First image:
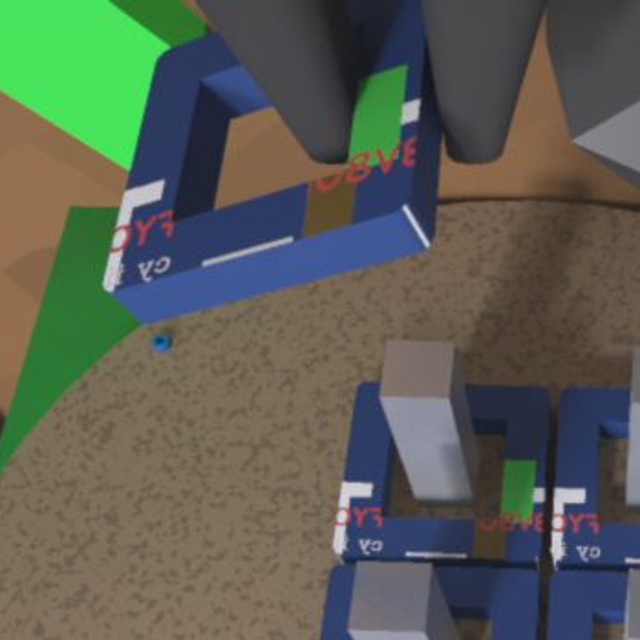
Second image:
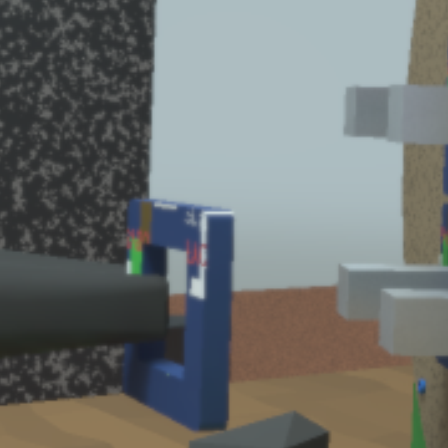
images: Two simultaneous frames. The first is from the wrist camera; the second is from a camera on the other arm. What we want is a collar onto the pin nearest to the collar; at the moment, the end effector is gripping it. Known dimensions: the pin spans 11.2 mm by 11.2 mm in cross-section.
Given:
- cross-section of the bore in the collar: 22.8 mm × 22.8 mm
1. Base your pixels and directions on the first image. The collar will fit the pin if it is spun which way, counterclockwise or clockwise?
clockwise
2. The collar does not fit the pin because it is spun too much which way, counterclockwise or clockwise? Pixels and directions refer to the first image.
counterclockwise
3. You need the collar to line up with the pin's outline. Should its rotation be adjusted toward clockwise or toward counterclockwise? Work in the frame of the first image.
It should be adjusted toward clockwise.
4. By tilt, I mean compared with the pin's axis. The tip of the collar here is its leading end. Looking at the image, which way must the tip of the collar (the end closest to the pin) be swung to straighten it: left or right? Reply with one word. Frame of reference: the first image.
left
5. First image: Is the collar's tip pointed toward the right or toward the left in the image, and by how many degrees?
Toward the right, 16°
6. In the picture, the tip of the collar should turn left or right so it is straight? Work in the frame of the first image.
left
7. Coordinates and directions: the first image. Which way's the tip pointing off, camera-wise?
Toward the camera.
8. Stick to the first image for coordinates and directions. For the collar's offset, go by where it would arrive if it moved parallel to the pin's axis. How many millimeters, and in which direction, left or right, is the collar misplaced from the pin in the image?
7 mm, left
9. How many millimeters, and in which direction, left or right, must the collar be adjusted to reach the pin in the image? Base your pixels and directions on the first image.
7 mm, right
